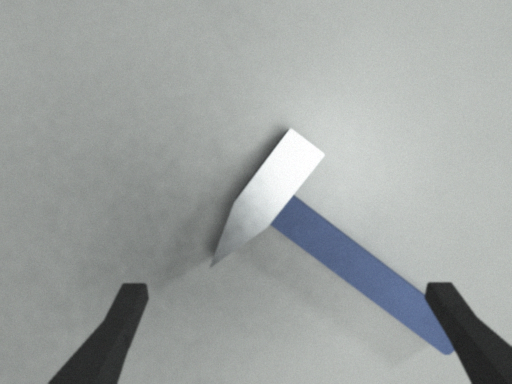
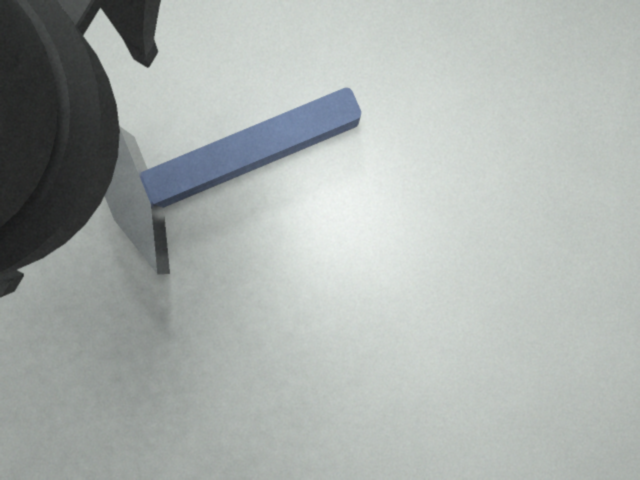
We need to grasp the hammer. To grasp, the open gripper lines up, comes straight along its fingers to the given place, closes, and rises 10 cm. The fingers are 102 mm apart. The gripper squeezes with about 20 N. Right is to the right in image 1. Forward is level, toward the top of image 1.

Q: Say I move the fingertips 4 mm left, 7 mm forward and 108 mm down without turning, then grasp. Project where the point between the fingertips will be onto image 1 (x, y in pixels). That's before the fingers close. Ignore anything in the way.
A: (268, 214)

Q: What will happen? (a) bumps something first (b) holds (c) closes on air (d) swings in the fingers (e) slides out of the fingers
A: e
